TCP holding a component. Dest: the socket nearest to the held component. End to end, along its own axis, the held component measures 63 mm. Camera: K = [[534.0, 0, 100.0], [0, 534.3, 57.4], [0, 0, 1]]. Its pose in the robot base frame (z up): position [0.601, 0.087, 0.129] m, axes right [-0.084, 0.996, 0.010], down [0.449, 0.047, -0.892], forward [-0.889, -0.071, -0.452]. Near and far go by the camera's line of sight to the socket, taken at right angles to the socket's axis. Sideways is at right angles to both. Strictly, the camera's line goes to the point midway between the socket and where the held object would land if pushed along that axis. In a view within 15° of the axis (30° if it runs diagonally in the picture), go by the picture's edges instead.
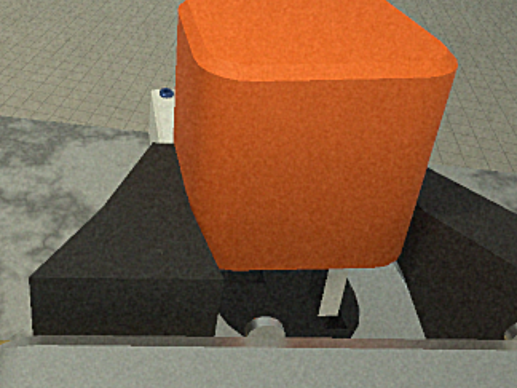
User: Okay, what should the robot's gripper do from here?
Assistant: Tilt the component's rear end 2.1° right, pivoting on its tip. Shift the component 3 mm right and 5 mm farther from the camera. Then push it straight in.
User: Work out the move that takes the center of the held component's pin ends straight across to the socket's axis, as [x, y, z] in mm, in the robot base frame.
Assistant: [-3.7, 4.3, 0.0]
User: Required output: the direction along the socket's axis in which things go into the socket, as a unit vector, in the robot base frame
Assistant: [0.00, 0.00, -1.00]
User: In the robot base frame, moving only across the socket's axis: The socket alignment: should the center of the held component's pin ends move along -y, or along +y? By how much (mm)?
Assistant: 4 mm +y
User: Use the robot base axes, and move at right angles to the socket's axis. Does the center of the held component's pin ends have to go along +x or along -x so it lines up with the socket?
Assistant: -x
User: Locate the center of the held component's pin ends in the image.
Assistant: [264, 265]
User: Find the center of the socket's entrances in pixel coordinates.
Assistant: [275, 274]
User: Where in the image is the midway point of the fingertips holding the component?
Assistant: [264, 159]
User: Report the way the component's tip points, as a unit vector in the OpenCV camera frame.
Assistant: [0.03, 0.89, 0.45]
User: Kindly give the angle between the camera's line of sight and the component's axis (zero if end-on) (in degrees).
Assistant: 43.9
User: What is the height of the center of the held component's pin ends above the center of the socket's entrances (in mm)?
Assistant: 7
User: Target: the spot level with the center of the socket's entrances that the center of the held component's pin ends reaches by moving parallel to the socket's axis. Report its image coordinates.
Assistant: [260, 286]
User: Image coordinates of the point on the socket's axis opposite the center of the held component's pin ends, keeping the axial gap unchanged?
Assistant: [279, 254]
